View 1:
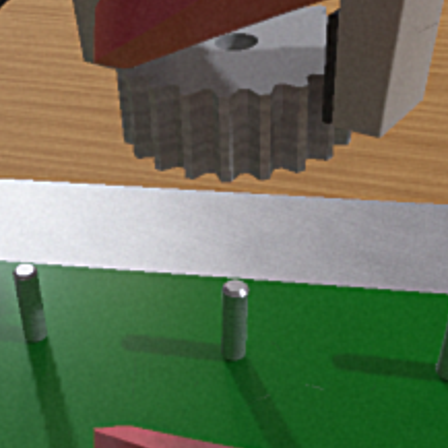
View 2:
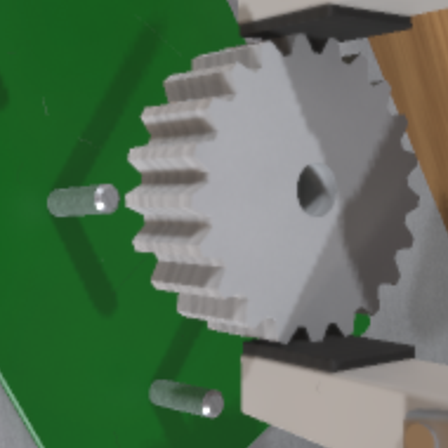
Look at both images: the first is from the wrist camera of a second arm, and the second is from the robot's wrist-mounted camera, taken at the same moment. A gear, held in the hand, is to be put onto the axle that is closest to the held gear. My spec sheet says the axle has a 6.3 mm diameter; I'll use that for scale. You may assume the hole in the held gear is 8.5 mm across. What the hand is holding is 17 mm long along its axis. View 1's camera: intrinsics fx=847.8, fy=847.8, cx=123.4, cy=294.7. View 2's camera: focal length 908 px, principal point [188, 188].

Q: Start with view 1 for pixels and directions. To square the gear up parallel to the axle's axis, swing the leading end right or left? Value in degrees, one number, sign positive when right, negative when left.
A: -2
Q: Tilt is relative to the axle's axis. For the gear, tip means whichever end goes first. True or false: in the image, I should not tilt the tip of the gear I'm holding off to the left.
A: False
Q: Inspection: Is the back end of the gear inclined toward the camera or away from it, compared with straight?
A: The back end is inclined 2° away from the camera.
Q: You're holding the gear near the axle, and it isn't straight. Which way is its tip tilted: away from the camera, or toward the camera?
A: toward
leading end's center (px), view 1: [237, 121]
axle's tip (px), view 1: [235, 285]
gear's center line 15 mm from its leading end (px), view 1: [236, 52]
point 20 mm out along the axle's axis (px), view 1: [237, 217]
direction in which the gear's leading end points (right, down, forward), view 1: [0.10, 0.78, 0.62]
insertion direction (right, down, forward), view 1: [0.06, 0.76, 0.65]
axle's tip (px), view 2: [109, 198]
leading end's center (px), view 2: [245, 190]
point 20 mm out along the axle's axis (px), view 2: [164, 193]
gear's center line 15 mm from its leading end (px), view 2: [307, 189]
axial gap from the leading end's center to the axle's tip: 44.0 mm
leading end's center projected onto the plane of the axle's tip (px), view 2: [110, 202]
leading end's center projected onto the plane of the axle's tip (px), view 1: [232, 284]
